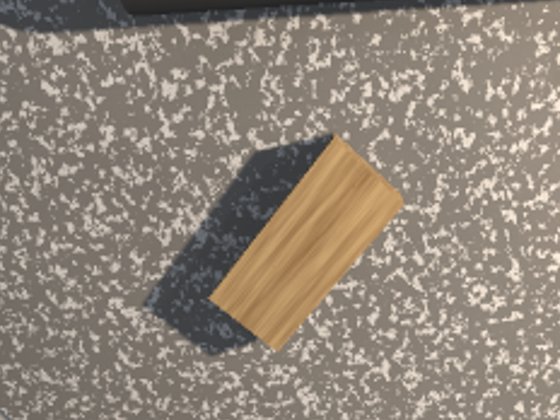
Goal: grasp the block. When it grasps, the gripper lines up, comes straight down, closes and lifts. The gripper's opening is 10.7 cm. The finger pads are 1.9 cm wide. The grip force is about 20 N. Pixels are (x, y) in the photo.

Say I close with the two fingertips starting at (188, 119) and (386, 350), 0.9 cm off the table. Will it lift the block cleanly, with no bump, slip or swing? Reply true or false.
true
